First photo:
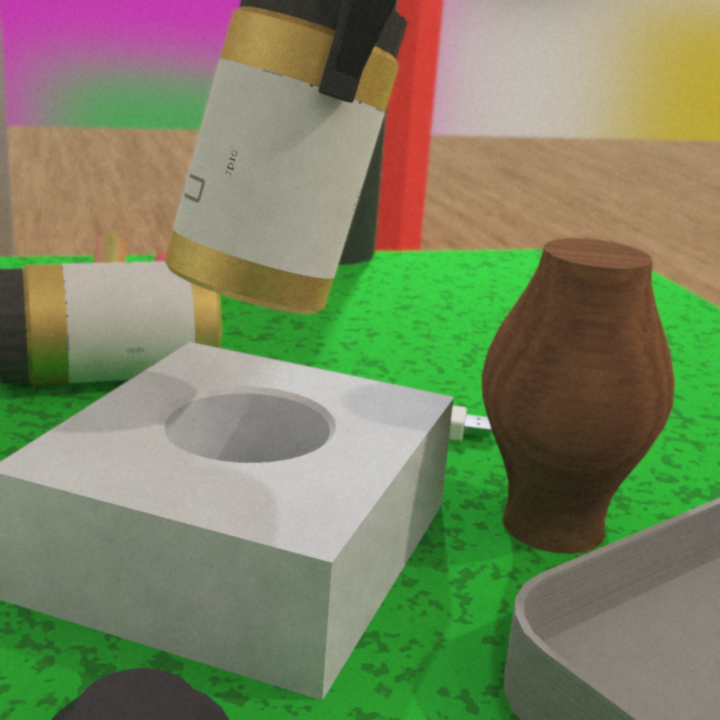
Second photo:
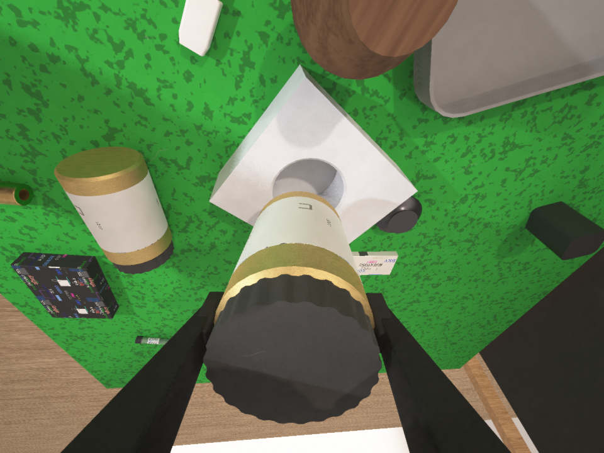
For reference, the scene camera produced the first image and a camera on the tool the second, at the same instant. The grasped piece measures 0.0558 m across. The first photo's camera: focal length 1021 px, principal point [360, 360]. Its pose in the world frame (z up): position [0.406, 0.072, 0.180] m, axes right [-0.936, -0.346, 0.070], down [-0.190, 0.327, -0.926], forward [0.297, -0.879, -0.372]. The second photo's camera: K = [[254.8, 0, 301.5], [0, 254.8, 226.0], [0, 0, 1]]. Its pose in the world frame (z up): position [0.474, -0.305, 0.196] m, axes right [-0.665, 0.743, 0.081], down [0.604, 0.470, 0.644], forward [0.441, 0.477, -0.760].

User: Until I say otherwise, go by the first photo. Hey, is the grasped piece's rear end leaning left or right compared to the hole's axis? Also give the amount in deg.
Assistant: Right, 14 deg
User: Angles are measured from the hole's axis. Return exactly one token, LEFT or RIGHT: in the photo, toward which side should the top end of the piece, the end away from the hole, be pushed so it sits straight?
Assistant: LEFT
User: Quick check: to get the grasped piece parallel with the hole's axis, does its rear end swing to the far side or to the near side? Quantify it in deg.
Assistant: Near side, 10 deg
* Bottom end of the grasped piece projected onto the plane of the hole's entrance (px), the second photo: [294, 194]
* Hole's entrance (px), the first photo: [248, 421]
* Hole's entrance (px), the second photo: [308, 194]
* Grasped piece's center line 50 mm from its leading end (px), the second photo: [296, 276]
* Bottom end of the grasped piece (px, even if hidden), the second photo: [298, 231]
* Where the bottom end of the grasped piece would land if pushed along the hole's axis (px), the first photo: [240, 408]
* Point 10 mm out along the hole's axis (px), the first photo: [248, 395]
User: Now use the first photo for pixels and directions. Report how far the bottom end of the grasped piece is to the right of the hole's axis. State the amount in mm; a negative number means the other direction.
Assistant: -2.8
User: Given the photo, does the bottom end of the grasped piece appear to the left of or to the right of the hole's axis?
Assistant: Left
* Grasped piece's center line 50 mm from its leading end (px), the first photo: [286, 144]
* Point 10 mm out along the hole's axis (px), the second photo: [309, 201]
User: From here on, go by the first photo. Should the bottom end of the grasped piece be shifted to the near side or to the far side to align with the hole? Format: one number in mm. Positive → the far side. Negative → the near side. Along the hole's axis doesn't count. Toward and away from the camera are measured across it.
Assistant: -10.6
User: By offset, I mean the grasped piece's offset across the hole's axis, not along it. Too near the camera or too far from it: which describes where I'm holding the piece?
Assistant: Too far from it.
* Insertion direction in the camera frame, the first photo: [-0.07, 0.93, 0.37]
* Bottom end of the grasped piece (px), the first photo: [243, 288]
